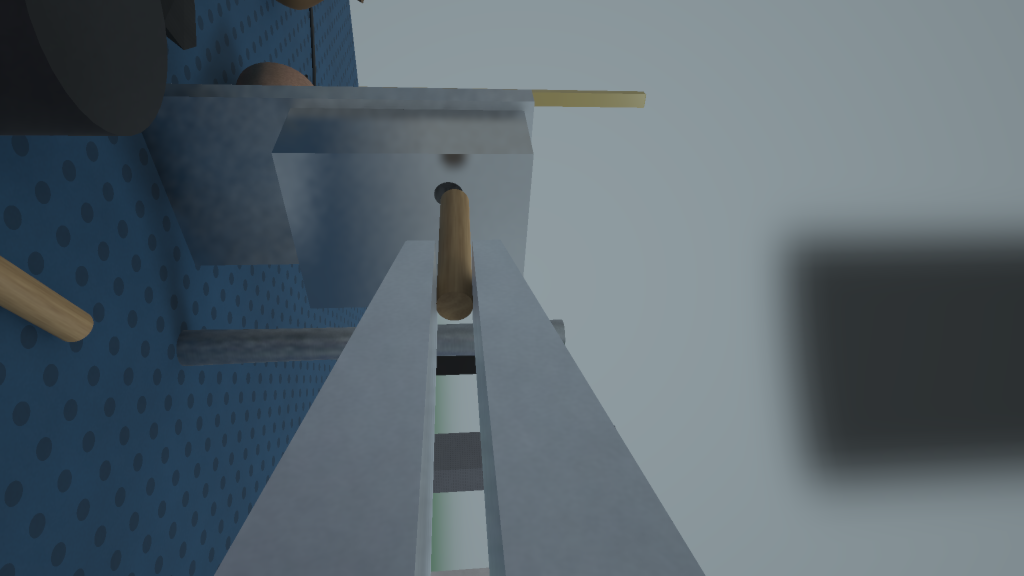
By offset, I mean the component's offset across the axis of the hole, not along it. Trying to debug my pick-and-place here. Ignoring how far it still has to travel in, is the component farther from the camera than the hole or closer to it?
Closer

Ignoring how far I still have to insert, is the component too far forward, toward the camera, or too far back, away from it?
It's too far forward.

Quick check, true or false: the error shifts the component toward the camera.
True

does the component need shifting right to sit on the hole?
no

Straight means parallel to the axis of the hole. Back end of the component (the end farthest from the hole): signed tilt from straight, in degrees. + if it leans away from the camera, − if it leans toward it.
-6°
